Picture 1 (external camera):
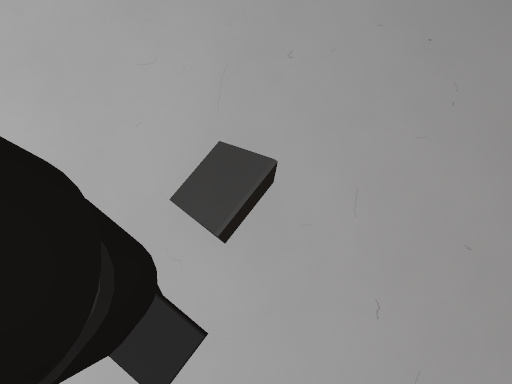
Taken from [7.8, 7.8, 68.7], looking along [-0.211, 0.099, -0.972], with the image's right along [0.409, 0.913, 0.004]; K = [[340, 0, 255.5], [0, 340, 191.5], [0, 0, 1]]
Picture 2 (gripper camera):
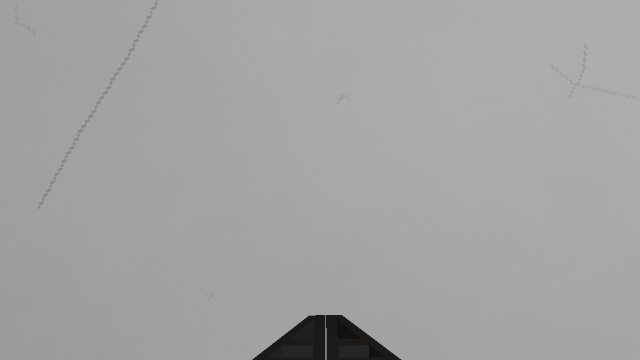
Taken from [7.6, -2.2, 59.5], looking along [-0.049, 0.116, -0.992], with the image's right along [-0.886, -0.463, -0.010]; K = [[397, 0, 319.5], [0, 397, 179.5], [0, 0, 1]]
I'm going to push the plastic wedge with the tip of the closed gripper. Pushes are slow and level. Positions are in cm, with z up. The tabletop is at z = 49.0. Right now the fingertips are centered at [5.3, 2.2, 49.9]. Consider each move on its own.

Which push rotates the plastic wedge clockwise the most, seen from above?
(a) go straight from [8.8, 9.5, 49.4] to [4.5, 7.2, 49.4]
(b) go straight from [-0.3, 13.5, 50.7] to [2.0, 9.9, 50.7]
(a)
